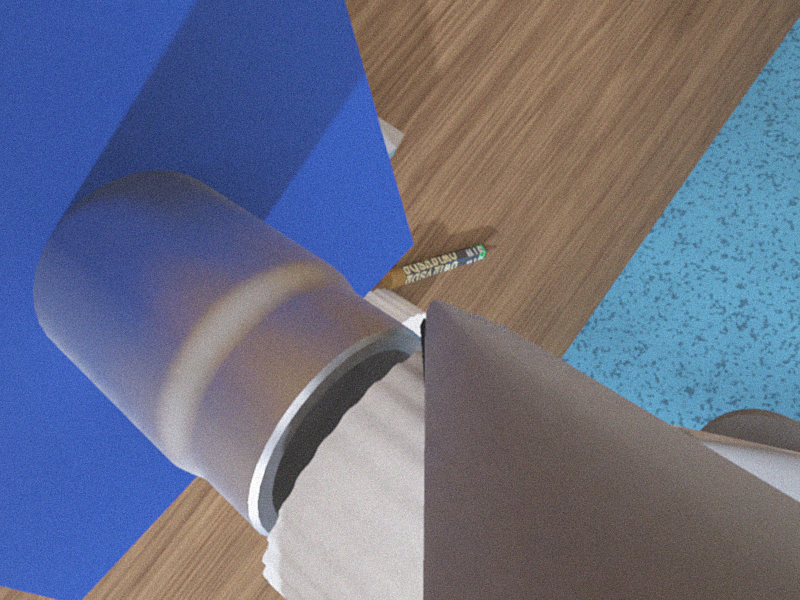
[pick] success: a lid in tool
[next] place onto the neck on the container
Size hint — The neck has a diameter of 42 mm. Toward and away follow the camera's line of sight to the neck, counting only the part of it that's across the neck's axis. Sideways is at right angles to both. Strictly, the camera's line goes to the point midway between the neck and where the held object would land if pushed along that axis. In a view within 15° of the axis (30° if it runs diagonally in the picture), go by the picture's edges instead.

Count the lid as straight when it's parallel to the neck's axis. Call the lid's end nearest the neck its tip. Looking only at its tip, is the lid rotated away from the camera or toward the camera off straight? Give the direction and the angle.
Toward the camera, 5.7°
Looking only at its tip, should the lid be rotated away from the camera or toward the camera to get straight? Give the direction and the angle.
Away from the camera, 5.7°
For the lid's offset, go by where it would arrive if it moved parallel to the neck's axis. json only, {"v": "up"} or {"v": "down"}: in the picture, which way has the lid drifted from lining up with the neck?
{"v": "down"}
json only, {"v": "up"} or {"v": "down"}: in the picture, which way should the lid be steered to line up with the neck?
{"v": "up"}
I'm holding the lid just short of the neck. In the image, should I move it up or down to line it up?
up
